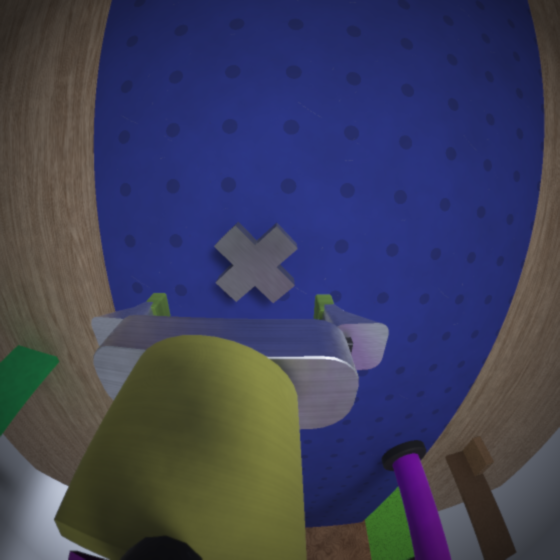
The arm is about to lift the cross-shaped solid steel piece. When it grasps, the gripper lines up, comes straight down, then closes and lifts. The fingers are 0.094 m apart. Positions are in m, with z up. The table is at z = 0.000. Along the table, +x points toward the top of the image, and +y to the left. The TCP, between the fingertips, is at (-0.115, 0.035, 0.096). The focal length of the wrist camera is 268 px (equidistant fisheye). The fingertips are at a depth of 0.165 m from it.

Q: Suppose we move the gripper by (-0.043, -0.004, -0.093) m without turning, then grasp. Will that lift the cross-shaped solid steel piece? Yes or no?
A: No

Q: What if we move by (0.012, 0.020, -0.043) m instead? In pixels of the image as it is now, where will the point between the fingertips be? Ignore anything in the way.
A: (219, 264)

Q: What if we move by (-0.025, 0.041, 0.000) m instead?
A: (183, 337)

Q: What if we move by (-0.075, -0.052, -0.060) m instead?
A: (307, 344)

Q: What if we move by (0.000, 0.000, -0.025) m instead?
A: (243, 289)

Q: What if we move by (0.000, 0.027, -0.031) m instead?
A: (208, 285)

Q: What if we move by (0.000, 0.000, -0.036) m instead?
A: (245, 283)

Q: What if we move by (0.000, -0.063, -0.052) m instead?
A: (326, 274)

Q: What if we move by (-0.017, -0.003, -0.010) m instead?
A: (247, 320)
